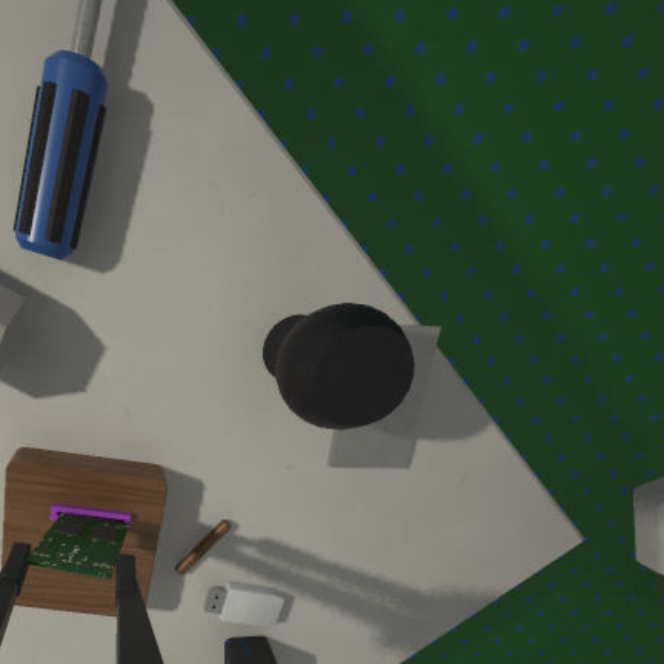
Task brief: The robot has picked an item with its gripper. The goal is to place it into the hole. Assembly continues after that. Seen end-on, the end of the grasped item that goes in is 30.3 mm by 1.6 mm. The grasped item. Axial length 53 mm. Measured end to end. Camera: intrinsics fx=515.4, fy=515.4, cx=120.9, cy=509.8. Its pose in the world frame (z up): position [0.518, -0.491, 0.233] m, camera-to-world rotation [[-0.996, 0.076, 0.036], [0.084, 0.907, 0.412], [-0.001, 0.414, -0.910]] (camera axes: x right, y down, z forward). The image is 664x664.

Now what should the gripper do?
Tilt the item's back end 8 degrees right and 5 degrees away from the camera, pivoting on its tip. Shift the item 2 mm left and 1 mm away from the camera. Then push it straight in.
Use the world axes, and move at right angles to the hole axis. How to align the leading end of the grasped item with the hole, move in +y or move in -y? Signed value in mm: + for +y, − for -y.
1
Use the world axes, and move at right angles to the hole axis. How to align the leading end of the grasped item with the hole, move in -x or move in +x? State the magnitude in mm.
+x, 3 mm
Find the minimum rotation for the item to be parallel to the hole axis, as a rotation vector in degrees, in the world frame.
[-7, -7, 0]
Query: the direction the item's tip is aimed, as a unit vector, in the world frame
[-0.12, 0.12, -0.99]
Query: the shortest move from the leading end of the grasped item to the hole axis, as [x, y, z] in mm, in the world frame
[2.6, 0.9, 0.0]
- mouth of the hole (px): (90, 517)
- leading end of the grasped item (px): (95, 519)
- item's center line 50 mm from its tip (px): (69, 565)
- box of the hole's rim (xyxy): [56, 511, 124, 523]
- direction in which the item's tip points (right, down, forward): [0.14, -0.31, 0.94]
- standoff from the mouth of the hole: 4 mm
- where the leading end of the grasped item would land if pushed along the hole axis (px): (96, 515)
